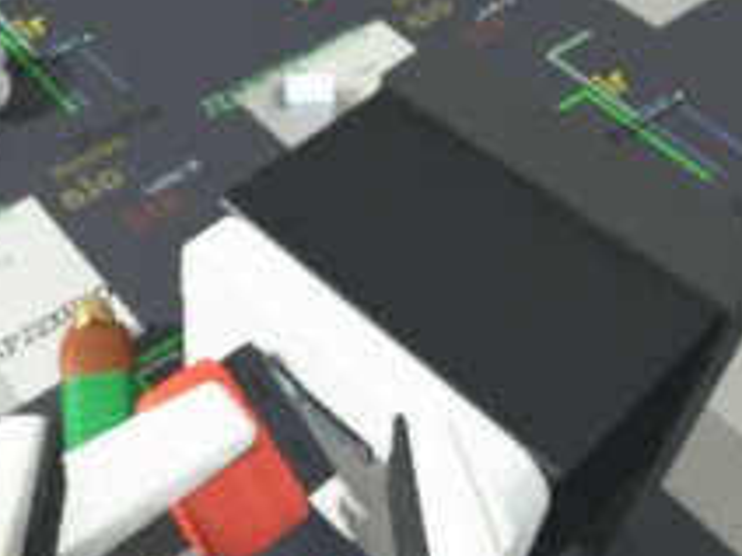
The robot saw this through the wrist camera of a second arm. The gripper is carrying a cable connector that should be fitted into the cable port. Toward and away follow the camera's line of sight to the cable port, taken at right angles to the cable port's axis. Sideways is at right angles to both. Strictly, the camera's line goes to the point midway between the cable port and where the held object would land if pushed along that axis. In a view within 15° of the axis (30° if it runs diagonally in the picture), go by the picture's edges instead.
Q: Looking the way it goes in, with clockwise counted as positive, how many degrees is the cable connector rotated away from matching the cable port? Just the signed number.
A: +30

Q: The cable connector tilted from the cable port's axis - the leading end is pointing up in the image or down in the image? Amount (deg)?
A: Down, 3°

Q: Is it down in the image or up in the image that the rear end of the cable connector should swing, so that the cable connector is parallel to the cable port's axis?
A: Down

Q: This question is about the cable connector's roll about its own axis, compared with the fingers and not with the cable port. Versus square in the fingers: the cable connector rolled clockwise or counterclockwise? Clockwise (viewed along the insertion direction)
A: Clockwise

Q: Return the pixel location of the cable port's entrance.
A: (312,403)

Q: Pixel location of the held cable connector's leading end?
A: (289,408)

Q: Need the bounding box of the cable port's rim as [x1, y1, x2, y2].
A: [257, 348, 371, 462]

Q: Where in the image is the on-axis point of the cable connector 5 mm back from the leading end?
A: (272,421)

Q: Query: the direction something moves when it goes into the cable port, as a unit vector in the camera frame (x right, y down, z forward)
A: [0.74, -0.48, 0.47]

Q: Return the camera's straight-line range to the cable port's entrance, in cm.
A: 25.7 cm

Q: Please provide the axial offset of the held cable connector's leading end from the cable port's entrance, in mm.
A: 4.8 mm

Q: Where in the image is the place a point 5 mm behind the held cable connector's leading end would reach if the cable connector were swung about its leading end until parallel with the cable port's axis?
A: (272,422)

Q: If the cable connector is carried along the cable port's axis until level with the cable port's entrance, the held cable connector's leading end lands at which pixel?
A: (304,395)

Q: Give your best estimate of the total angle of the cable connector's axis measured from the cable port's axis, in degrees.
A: 3°
